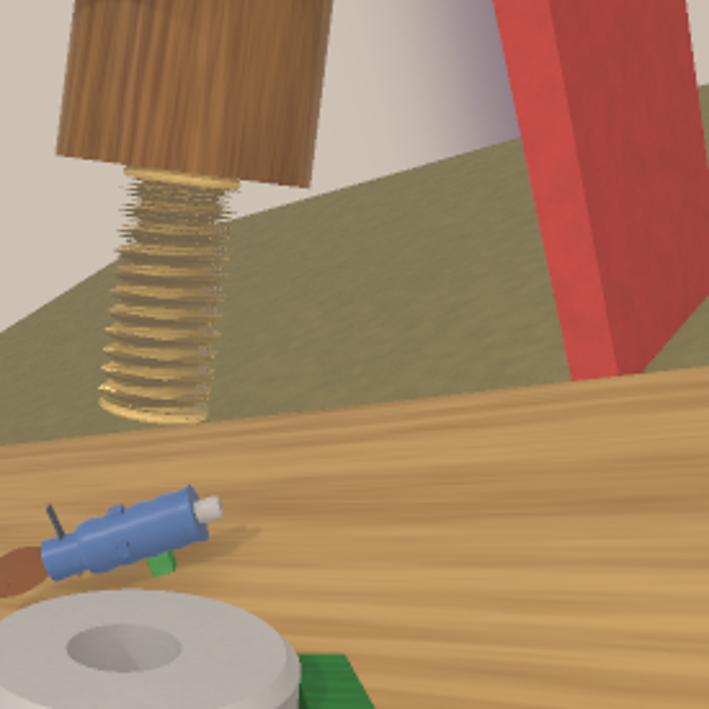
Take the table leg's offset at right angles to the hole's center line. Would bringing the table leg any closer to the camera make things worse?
No
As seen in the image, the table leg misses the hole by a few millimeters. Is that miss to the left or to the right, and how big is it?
To the right, 2.4 mm
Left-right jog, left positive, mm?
2.4 mm
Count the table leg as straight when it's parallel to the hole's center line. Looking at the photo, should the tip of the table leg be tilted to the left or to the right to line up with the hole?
To the right.
